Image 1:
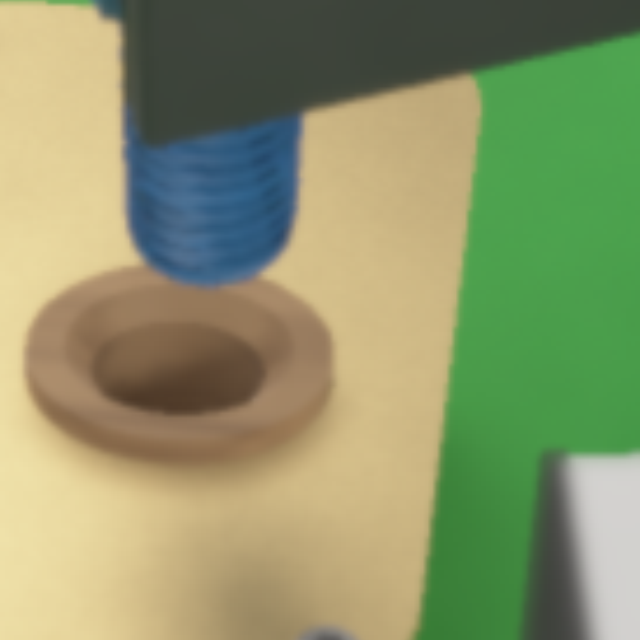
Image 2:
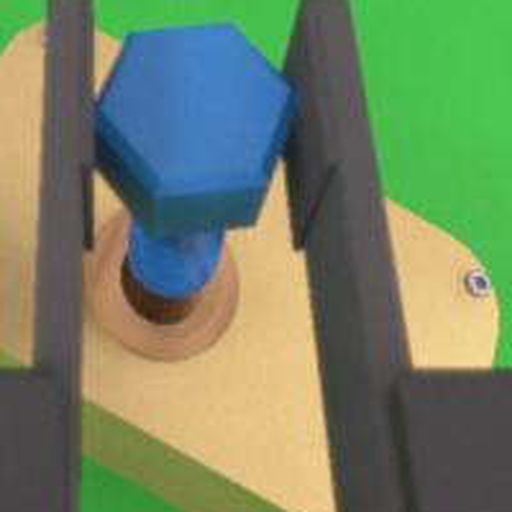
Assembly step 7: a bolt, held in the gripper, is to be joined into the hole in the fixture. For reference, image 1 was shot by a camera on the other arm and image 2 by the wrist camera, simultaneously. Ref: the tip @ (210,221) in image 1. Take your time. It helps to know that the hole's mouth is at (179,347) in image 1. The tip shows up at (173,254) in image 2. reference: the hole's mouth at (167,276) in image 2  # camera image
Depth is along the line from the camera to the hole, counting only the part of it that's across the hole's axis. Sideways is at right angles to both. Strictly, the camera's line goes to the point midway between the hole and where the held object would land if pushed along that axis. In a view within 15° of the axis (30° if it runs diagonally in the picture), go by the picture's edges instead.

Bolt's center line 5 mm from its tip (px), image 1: (211,173)
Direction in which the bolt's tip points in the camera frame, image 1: [0.08, 0.42, 0.90]
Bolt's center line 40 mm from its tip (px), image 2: (195,100)
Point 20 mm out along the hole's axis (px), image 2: (226,242)
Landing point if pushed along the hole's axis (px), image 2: (138,276)
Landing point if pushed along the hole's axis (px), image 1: (201,380)

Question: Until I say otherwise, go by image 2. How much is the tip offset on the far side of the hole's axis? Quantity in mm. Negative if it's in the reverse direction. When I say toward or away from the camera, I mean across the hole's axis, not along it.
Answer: -4

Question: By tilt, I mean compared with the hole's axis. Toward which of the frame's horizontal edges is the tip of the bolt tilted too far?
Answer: Toward the bottom edge

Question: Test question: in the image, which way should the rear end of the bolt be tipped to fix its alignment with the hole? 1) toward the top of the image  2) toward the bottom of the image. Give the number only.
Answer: 2

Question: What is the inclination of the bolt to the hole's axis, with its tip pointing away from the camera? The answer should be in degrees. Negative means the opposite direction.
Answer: 12

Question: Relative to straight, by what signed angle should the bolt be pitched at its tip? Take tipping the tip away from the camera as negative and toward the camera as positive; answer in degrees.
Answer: +12°
